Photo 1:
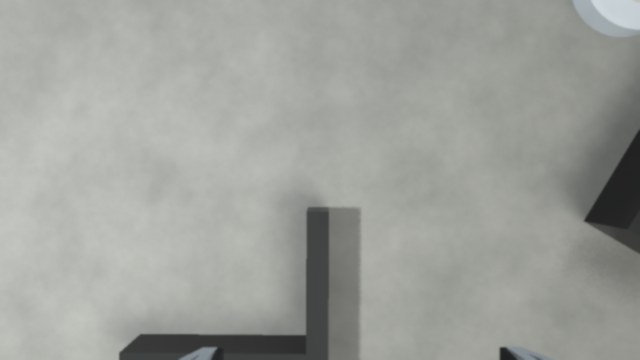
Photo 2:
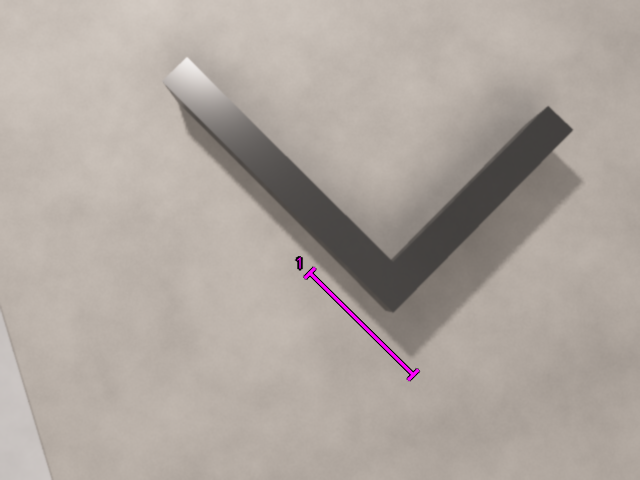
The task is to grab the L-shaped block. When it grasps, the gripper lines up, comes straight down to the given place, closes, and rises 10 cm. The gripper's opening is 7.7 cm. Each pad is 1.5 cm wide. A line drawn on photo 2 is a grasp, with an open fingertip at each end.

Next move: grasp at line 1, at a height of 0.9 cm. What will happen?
The fingers miss it, and close on air.
